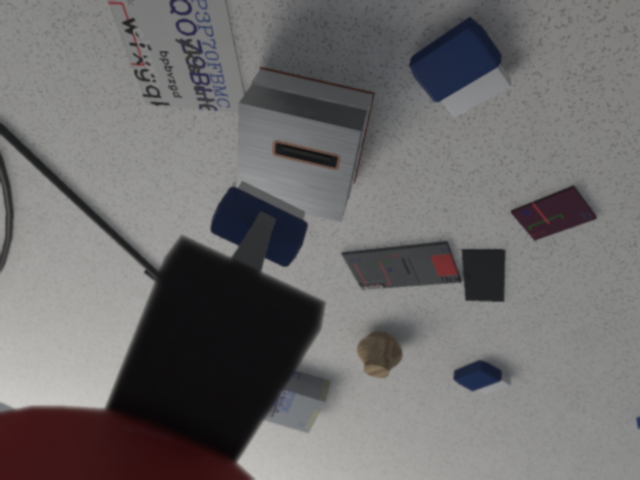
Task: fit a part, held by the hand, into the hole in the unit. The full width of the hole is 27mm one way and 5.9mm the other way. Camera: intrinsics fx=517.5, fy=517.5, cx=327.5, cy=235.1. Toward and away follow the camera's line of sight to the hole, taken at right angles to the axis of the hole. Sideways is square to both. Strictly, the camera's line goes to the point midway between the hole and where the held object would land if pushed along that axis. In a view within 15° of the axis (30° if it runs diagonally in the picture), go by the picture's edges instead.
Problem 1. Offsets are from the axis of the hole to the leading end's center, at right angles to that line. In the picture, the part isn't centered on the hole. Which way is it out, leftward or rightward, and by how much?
Leftward, 5.1 mm

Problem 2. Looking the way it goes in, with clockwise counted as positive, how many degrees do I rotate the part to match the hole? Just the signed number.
-16

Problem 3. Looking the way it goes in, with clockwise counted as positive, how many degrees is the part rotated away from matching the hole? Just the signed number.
+16

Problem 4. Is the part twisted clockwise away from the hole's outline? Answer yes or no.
Yes

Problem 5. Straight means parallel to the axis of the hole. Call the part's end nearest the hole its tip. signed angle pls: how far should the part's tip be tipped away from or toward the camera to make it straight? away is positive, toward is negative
-15°

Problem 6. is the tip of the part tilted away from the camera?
yes

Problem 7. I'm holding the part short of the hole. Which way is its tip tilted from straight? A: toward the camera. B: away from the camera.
B
